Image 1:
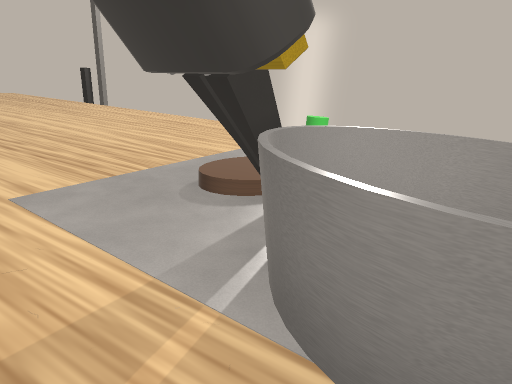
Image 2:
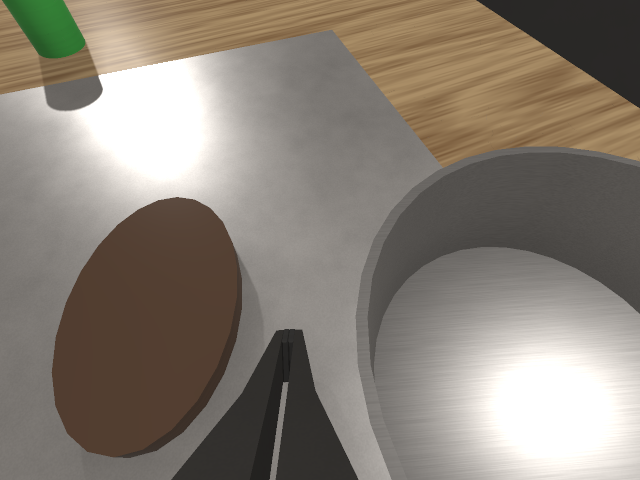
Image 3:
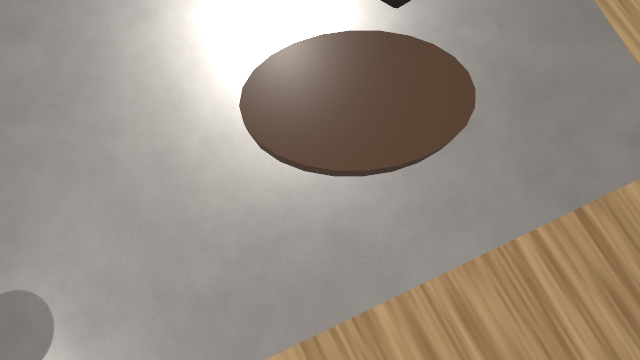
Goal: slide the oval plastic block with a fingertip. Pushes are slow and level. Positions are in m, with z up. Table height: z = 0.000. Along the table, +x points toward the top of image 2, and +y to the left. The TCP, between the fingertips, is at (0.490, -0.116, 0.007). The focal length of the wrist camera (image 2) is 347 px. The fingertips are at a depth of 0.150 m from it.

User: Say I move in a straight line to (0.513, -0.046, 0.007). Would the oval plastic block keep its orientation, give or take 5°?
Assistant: Yes
